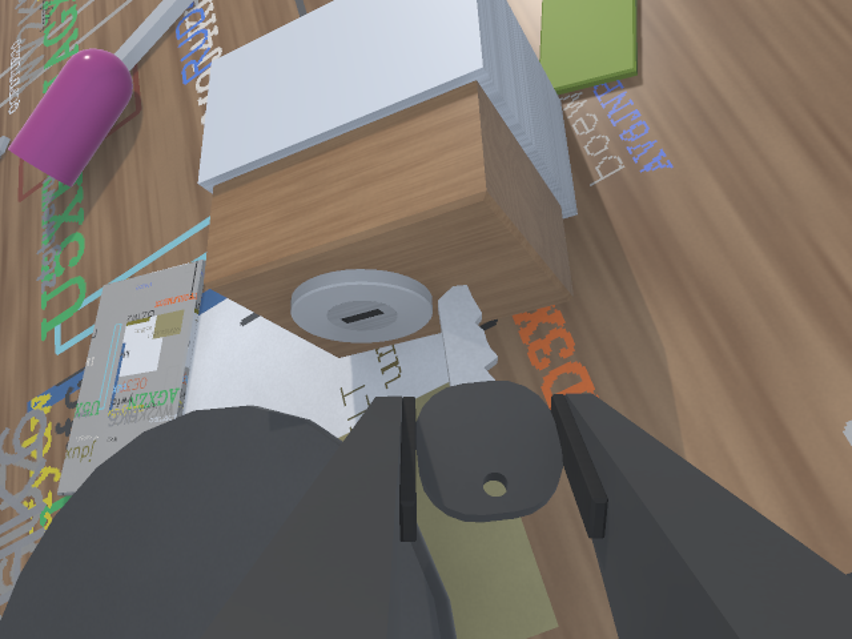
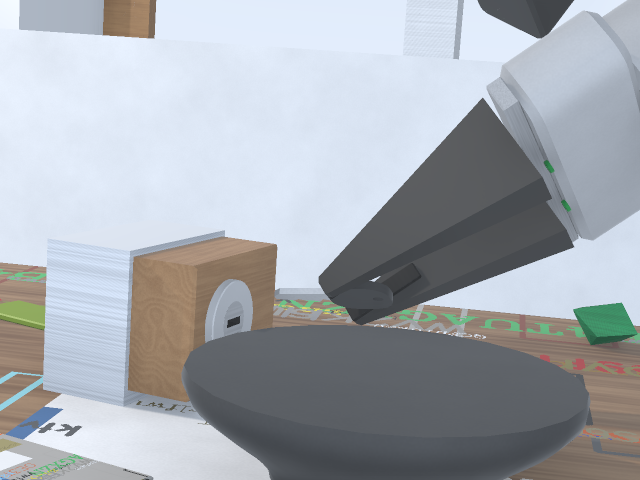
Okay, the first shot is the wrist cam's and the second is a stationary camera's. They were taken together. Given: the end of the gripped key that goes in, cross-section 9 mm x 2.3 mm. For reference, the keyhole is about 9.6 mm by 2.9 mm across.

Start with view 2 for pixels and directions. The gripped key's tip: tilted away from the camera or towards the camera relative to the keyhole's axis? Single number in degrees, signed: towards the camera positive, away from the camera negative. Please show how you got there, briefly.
Tip at (275,294)
30 mm back along its center line: (353,294)
If it were straight, that would be at (349,306)
The difference has a component of 3.5 px away from the camera
At about 1.01 px/mm, that's 3.5 / 1.01 = 3.5 mm
Its rear end leans asin(3.5 / 30) = 7° that way, so its tip points towards the camera
Answer: +7

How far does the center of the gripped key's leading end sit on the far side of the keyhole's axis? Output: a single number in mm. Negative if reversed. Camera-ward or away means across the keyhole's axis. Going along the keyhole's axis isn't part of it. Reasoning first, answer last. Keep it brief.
View 2: tip at (275,294), keyhole at (233,321)
View 1: tip at (459,289), keyhole at (362,316)
Let g be the gap along the axis, d the offset away from view 2's camera, and s the offset downward in view 2
s ≈ -12.3 mm
In view 2 it looks 13.6 mm out along the axis: 0.89 g + 0.46 d + 0.01 s = 13.6
In view 1 it looks 18.3 mm across the axis (right is positive): 0.95 d + 0.32 s = 18.3
Solving: g = 3.3 mm, d = 23.4 mm
Answer: +23.4

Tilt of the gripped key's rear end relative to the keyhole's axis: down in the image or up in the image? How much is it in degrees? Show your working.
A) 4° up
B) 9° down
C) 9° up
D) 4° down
Tip at (275,294)
30 mm back along its center line: (353,294)
If it were straight, that would be at (349,306)
The difference has a component of 12.4 px up in the image
At about 2.74 px/mm, that's 12.4 / 2.74 = 4.5 mm
Its rear end leans asin(4.5 / 30) = 9° that way, so its tip points down in the image
Answer: C

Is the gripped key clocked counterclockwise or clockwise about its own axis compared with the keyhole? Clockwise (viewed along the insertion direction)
clockwise
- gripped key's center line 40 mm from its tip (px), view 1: (495,491)
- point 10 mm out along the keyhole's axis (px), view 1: (362,360)
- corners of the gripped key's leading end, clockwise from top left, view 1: (452,286), (466,284), (466,292), (452,293)
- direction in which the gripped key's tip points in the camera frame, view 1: [-0.11, -0.82, 0.57]
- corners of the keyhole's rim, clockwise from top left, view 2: (227,320), (240,315), (239,323), (226,328)
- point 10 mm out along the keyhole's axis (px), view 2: (258,326)
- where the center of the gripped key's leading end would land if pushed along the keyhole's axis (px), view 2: (267,293)
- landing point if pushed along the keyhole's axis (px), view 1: (458,273)

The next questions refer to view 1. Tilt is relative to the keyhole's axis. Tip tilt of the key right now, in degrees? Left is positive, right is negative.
+4°

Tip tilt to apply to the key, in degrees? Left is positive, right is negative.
-4°
